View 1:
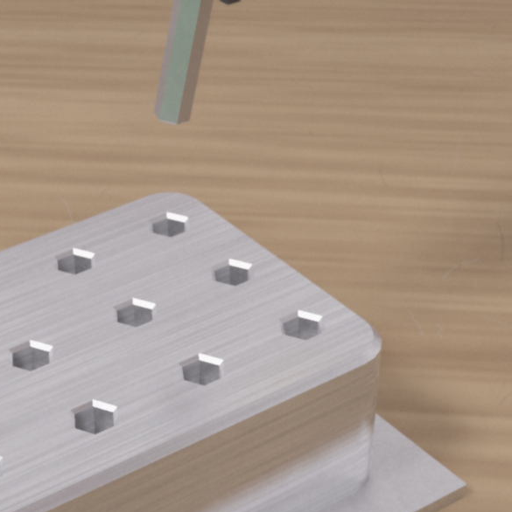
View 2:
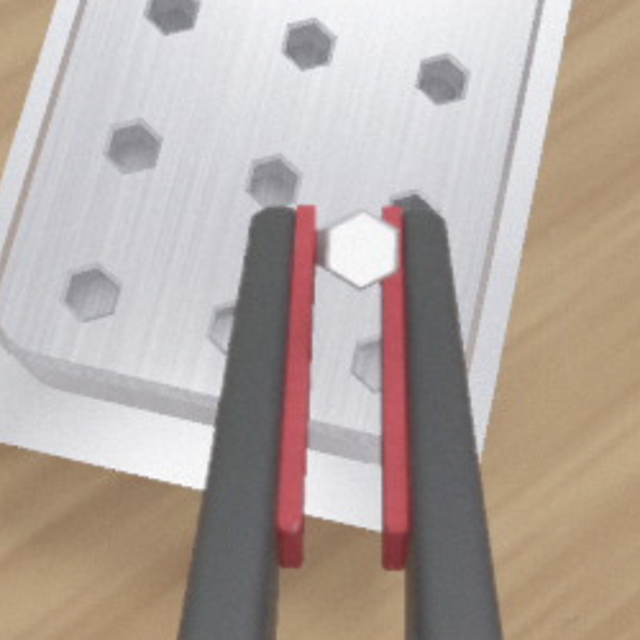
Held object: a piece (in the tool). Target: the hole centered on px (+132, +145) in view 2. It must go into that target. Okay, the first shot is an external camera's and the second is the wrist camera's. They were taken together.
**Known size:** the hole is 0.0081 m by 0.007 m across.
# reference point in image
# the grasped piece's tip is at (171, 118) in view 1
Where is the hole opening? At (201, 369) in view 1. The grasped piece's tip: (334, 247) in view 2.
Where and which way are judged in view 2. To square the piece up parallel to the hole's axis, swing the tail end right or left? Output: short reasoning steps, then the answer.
Bottom at (334, 247)
50 mm back along its center line: (361, 249)
If it were straight, that would be at (391, 118)
The difference has a component of 27.9 px left
At about 11.4 px/mm, that's 27.9 / 11.4 = 2.4 mm
Its tail end leans asin(2.4 / 50) = 3° that way, so its bottom points right
Answer: Right
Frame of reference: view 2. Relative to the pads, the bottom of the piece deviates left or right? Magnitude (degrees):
Left, 3°
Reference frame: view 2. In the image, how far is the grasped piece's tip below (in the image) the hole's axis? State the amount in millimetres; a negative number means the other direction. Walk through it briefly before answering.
Bottom at (334, 247), hole at (132, 145)
Gap along the axis ≈ 33.1 mm
Pushed straight in, it lands at (312, 296)
Its miss has a component of 144.6 px down in the image
Scale that way ≈ 6.33 px/mm
Offset = 144.6 / 6.33 = 22.8 mm
Answer: +22.8
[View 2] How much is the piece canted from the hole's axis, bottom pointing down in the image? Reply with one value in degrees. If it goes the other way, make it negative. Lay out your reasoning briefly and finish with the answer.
Bottom at (334, 247)
50 mm back along its center line: (361, 249)
If it were straight, that would be at (391, 118)
The difference has a component of 127.9 px down in the image
At about 11.06 px/mm, that's 127.9 / 11.06 = 11.6 mm
Its tail end leans asin(11.6 / 50) = 13° that way, so its bottom points up in the image
Answer: -13
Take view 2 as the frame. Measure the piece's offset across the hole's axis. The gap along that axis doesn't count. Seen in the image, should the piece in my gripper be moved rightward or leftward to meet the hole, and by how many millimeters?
Leftward, 27.9 mm
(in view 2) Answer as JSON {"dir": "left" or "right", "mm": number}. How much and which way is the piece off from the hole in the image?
{"dir": "right", "mm": 27.9}
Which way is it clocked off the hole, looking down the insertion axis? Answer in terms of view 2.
Counterclockwise
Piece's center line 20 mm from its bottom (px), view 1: (190, 17)
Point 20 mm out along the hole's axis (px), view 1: (201, 280)
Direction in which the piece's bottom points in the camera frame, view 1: [-0.16, 0.87, 0.48]
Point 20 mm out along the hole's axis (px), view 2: (124, 102)
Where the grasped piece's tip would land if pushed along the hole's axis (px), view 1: (173, 262)
